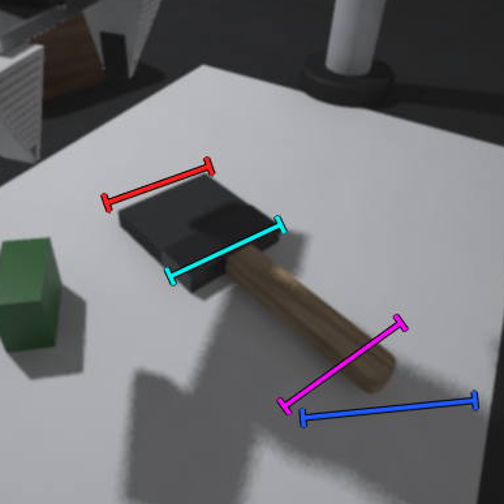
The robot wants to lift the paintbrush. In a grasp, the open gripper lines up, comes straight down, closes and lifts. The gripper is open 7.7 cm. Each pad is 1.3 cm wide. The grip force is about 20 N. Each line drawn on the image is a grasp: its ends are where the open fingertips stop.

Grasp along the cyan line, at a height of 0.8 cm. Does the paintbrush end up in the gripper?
Yes
